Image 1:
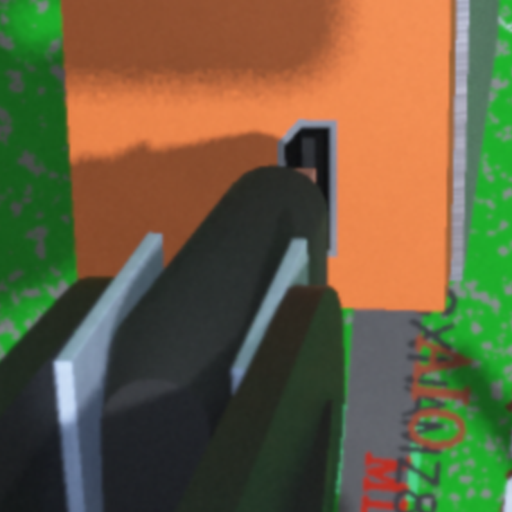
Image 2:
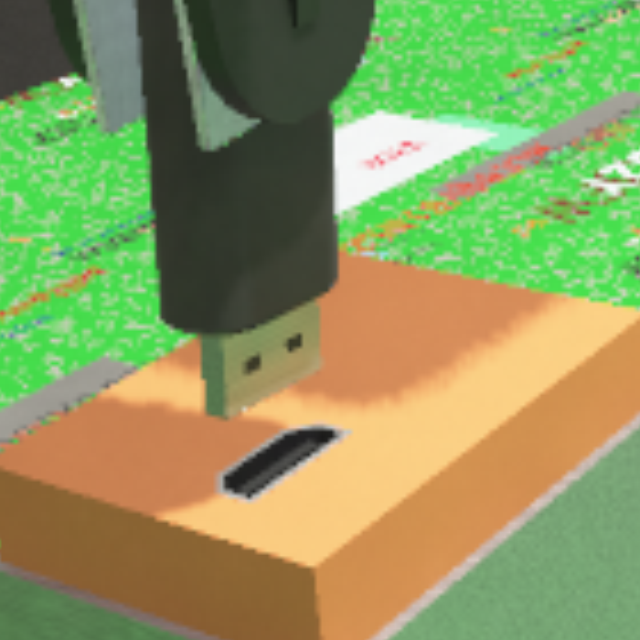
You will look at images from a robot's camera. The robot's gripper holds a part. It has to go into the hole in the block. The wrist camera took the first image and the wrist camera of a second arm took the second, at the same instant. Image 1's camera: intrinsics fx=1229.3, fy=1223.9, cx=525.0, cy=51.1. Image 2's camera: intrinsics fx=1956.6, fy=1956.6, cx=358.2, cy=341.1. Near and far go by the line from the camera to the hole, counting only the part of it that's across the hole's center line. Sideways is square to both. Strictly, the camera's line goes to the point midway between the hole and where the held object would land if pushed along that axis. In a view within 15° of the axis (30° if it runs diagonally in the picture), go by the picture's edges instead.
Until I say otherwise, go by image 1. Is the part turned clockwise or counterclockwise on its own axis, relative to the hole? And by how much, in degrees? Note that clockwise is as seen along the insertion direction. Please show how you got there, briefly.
Across its leading end, its midline runs from (272, 231) to (315, 232)
Matched to the hole, that would run from (272, 231) to (315, 232)
So it's rolled about 0°
=> 0°
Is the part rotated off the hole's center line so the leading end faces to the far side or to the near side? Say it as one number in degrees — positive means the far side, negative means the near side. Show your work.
Leading end at (293, 232)
30 mm back along its center line: (225, 354)
If it were straight, that would be at (221, 377)
The difference has a component of 22.0 px to the near side
At about 11.17 px/mm, that's 22.0 / 11.17 = 2.0 mm
Its rear end leans asin(2.0 / 30) = 4° that way, so its leading end points to the far side
=> 4
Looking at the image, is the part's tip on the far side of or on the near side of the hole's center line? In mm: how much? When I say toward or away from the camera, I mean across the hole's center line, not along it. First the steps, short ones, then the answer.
Image 1: leading end at (293, 232), hole at (307, 188)
Image 2: leading end at (257, 390), hole at (277, 459)
Let g be the gap along the axis, d the offset away from image 1's camera, and s the offset to the right in image 1
s ≈ 0.8 mm
In image 1 it looks 4.6 mm out along the axis: 0.39 g + 0.92 d - 0.01 s = 4.6
In image 2 it looks 6.6 mm out along the axis: 0.88 g - 0.18 d - 0.43 s = 6.6
Solving: g = 8.2 mm, d = 1.5 mm
=> far side, 1.5 mm
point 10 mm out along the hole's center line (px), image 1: (289, 223)
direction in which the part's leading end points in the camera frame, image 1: [0.00, -0.18, 0.98]
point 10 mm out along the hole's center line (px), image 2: (266, 365)
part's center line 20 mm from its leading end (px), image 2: (245, 186)
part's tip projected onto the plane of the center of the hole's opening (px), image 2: (266, 467)
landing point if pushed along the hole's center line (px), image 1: (308, 203)
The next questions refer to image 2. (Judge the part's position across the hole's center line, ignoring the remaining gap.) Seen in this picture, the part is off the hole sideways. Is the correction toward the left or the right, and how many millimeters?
Toward the right, 1.1 mm
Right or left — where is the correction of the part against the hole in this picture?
Right
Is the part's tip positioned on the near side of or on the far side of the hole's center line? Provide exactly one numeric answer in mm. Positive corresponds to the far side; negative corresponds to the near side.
-1.3
